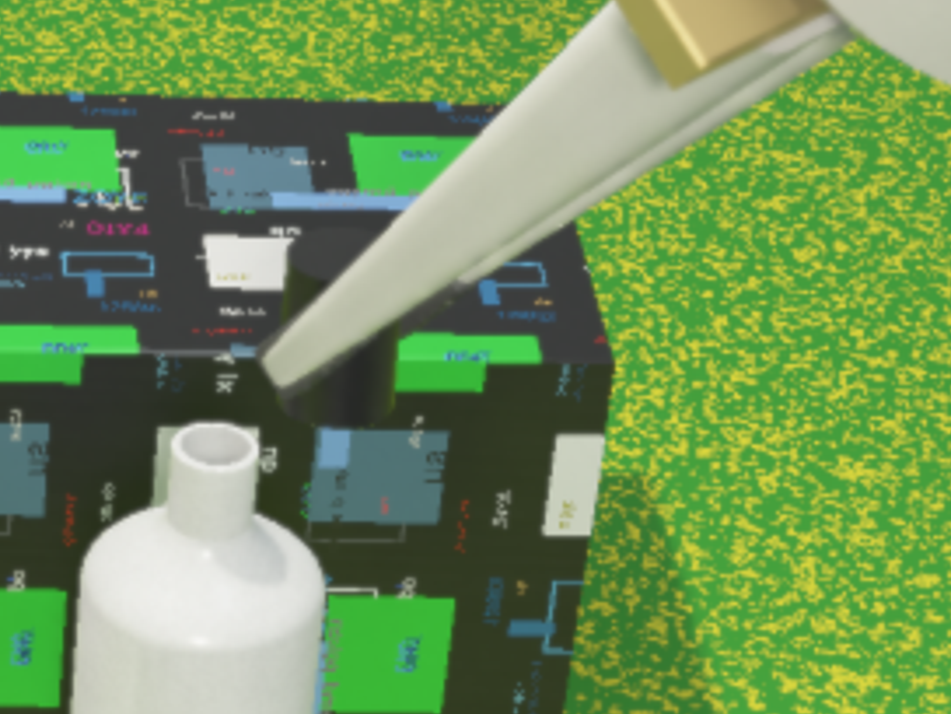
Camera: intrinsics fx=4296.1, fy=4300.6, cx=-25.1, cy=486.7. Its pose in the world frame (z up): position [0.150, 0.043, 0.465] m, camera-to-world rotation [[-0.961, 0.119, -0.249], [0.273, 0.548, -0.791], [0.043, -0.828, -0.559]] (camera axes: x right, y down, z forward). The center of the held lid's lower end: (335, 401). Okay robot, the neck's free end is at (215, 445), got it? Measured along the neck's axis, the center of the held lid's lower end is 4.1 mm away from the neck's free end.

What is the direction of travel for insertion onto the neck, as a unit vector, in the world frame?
[0.00, 0.00, -1.00]
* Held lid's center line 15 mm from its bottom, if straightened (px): (345, 304)
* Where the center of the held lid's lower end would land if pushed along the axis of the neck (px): (332, 427)
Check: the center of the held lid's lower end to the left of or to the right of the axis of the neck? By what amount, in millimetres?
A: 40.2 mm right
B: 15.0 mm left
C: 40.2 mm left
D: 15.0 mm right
D
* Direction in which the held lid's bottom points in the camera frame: [-0.02, 0.86, 0.52]
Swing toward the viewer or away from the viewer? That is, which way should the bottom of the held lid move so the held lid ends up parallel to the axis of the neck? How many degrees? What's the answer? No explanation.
3° away
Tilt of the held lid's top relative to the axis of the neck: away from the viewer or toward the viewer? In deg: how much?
3° away
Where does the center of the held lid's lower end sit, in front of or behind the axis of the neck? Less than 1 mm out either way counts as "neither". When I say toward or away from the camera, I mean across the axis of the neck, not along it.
Behind
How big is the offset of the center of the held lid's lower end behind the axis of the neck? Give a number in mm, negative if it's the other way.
7.0
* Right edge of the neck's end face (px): (259, 450)
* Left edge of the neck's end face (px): (171, 441)
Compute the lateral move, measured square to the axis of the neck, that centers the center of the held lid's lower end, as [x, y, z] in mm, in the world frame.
[16.6, 0.8, 0.0]
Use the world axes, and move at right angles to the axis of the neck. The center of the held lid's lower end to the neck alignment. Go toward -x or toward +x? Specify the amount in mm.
16.6 mm +x
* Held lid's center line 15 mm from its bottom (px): (342, 301)
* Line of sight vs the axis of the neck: 57°
